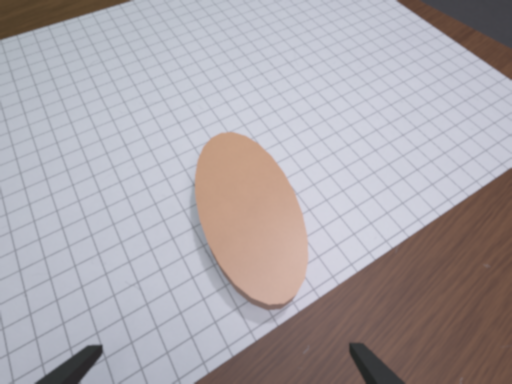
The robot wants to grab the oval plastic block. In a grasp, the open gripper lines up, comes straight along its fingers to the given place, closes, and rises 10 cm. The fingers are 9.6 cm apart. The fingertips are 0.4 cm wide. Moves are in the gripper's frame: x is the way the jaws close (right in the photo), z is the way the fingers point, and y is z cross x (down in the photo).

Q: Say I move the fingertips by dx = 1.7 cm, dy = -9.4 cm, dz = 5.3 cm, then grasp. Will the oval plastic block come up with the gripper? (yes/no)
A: no

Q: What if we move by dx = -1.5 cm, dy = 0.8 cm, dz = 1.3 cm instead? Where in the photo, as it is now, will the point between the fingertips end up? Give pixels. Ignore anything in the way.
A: (194, 350)

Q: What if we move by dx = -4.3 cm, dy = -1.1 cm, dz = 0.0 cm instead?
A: (114, 321)

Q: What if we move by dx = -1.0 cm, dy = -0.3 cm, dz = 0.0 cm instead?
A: (200, 339)

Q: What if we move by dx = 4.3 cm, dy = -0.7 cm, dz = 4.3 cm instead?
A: (314, 292)
